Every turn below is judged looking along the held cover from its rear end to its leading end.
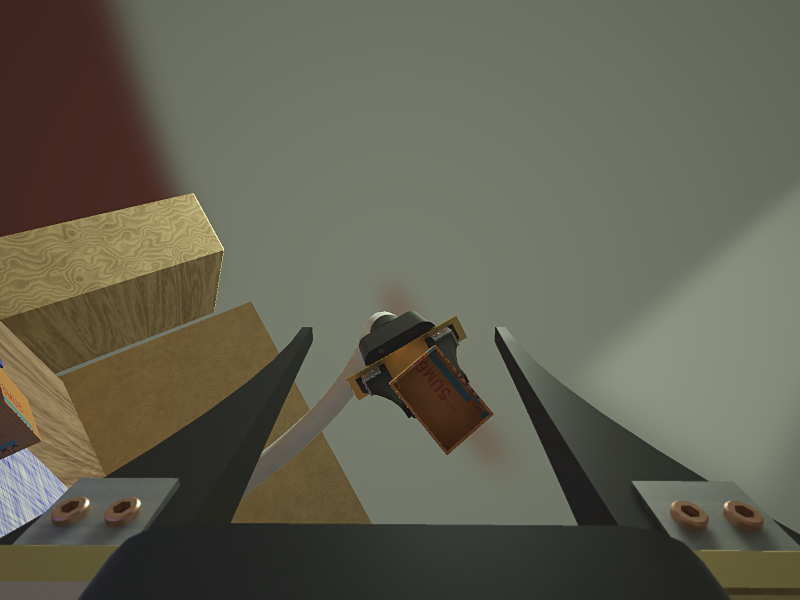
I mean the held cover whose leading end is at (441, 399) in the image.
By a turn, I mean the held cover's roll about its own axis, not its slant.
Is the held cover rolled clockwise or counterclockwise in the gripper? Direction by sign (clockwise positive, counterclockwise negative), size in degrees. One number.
9.7
